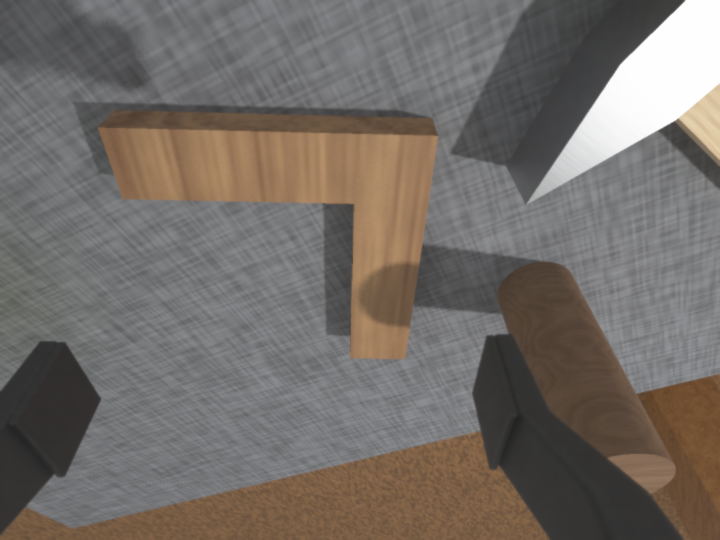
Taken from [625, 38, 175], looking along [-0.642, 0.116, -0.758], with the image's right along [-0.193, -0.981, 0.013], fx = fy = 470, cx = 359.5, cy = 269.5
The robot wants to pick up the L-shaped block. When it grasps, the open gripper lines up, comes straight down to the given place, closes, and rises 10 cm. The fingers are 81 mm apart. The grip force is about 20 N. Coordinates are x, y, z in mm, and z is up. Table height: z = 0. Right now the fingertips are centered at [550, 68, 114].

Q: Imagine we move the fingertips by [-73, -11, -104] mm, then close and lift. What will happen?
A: It's held firmly, and lifts cleanly.

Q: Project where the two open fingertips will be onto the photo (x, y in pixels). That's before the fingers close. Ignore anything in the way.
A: [290, 281] and [462, 278]

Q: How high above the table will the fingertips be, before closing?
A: 10 mm

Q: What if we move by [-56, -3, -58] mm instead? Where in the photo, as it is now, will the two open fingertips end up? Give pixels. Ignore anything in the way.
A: [244, 333] and [460, 329]
